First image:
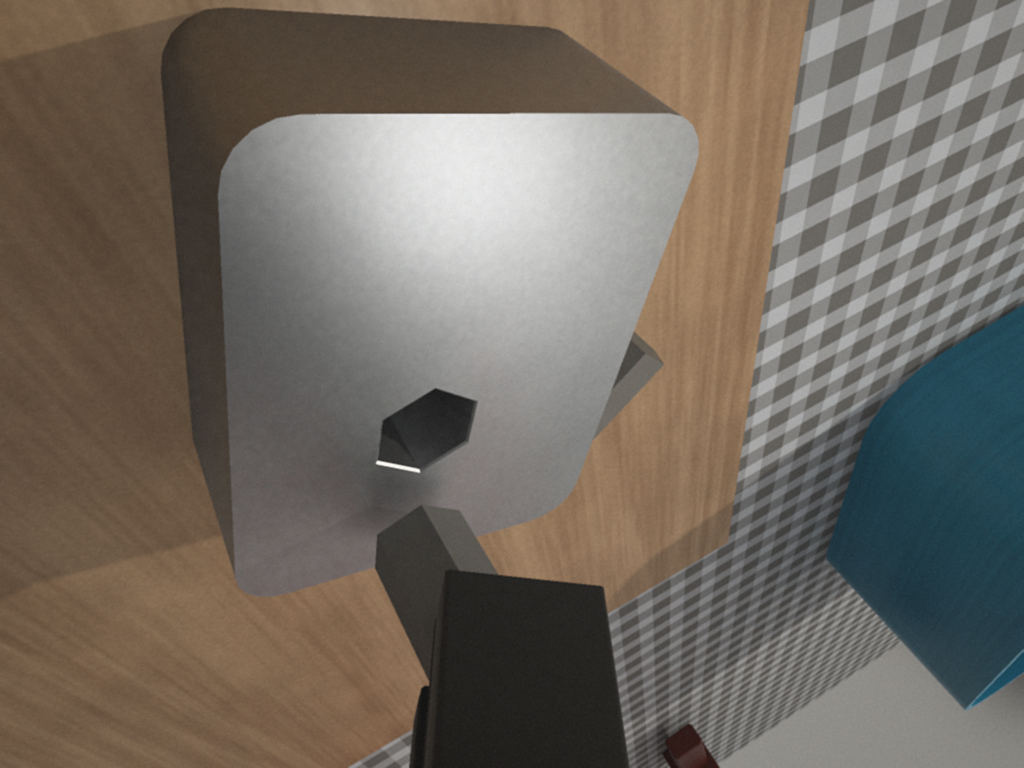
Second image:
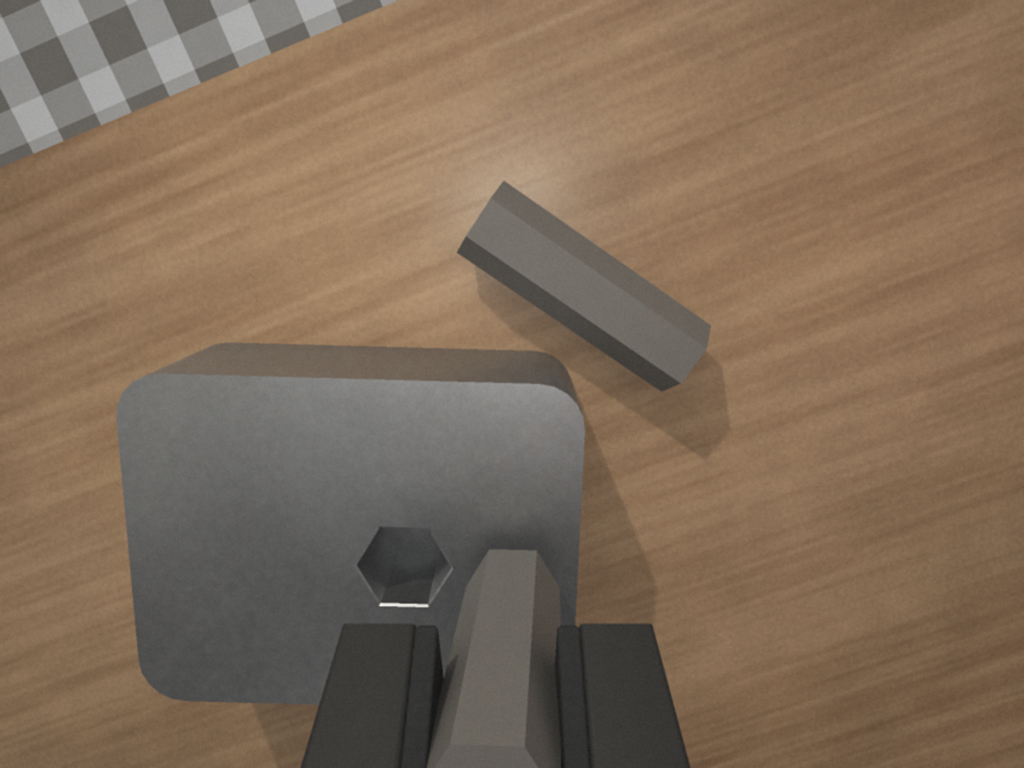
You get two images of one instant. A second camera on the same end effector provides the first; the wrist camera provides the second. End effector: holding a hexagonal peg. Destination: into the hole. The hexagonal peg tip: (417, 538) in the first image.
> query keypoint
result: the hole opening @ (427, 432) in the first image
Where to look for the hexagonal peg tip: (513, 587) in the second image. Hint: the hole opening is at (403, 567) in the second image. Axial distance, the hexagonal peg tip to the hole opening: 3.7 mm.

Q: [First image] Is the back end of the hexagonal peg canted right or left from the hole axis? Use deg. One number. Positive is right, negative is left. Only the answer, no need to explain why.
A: 1
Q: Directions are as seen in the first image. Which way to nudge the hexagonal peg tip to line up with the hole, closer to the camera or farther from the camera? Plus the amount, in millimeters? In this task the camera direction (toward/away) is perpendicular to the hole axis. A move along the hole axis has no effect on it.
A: Closer, 14 mm
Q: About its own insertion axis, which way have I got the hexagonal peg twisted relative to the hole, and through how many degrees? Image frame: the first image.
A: Counterclockwise, through 2 degrees.
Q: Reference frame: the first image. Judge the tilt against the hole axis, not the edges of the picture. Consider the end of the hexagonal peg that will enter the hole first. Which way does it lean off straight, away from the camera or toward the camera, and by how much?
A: Away from the camera, 3°
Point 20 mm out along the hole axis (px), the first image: (503, 562)
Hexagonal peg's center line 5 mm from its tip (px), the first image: (433, 568)
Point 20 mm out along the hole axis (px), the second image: (379, 644)
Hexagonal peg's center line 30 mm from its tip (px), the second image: (496, 730)
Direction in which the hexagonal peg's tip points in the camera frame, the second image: [0.06, -0.22, 0.97]
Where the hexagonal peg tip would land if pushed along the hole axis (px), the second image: (513, 575)
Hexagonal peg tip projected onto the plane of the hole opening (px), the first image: (406, 517)
